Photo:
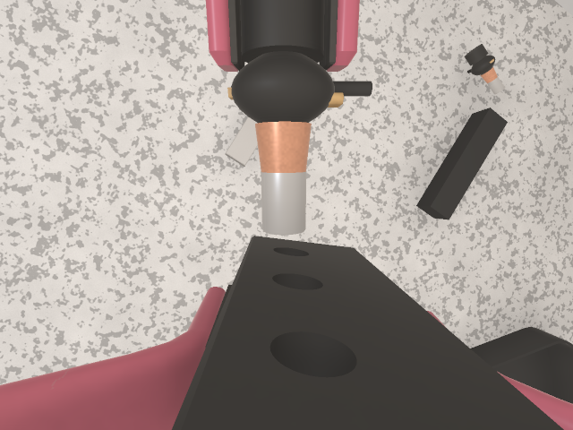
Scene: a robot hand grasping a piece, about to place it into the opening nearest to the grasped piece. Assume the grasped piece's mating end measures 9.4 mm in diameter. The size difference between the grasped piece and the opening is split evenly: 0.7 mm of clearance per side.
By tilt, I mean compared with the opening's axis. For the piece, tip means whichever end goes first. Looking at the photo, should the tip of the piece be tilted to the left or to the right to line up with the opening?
To the left.
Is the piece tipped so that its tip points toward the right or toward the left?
Its tip points toward the right.
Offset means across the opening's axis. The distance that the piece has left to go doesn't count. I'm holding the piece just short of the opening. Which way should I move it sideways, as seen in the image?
Right.
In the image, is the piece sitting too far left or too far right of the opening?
Left
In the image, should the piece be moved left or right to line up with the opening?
Right
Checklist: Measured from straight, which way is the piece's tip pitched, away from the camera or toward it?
The tip is pitched 5.0° away from the camera.
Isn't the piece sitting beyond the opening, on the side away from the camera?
Yes
